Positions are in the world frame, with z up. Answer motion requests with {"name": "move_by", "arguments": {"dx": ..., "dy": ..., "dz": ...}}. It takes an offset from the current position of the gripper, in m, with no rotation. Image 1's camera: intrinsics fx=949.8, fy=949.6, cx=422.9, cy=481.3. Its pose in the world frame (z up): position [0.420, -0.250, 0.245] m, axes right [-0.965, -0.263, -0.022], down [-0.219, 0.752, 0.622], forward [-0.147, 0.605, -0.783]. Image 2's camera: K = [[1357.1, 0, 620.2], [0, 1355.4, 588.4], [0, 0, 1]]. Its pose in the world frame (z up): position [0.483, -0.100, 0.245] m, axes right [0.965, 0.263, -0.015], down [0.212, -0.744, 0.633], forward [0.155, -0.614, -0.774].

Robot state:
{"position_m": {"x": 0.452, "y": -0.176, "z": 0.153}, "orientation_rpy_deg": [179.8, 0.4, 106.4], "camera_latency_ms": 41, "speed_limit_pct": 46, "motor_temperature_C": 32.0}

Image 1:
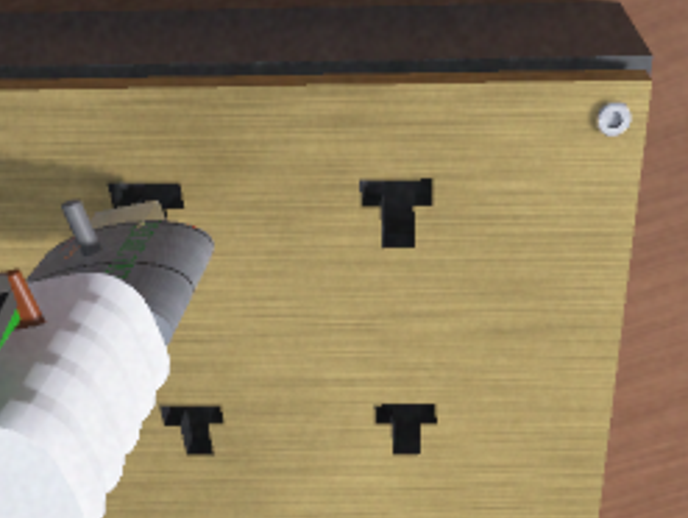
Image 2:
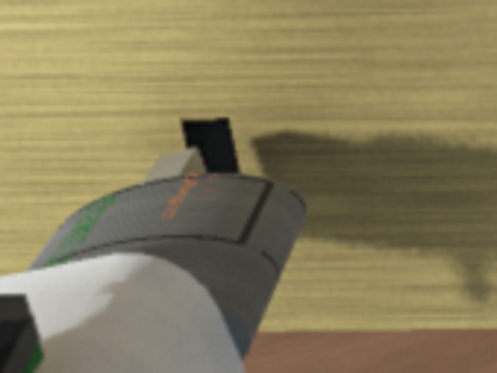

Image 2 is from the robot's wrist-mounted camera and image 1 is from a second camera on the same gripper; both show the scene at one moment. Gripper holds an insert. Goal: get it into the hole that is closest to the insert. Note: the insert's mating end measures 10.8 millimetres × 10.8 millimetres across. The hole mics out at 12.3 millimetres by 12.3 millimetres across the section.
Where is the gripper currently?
{"x": 0.452, "y": -0.176, "z": 0.153}
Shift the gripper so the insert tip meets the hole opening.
{"name": "move_by", "arguments": {"dx": 0.000, "dy": 0.000, "dz": -0.007}}
